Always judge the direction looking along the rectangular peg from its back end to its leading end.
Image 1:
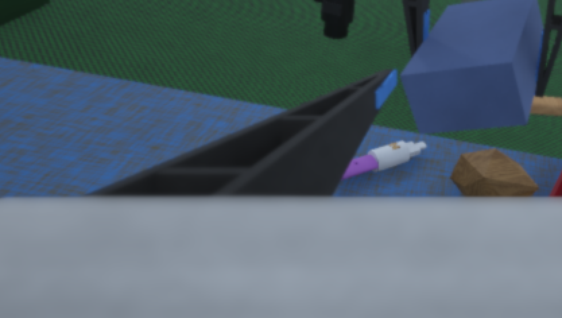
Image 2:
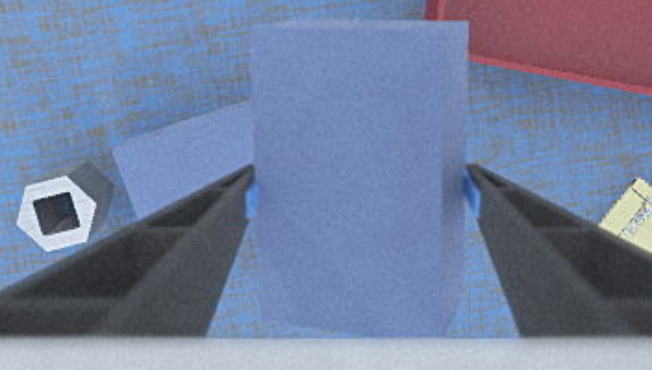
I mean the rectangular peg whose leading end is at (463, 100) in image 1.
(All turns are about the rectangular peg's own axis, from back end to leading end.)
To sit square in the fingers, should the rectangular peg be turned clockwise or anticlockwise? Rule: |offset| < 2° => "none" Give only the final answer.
anticlockwise
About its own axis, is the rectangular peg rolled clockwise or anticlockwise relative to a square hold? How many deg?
clockwise, 18.4°
